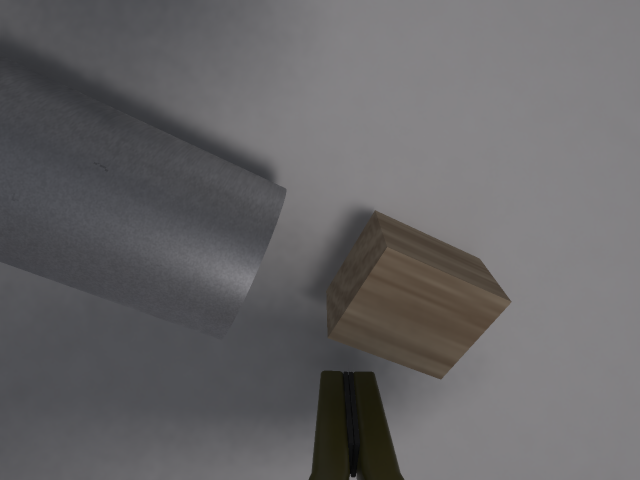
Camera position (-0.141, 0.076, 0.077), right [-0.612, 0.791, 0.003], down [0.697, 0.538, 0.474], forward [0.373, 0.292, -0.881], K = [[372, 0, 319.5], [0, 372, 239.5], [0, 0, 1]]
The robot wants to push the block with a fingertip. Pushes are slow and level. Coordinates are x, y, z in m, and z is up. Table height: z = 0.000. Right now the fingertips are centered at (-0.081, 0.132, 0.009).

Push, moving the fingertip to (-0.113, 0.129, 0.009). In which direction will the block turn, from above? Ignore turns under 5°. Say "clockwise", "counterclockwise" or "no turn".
counterclockwise
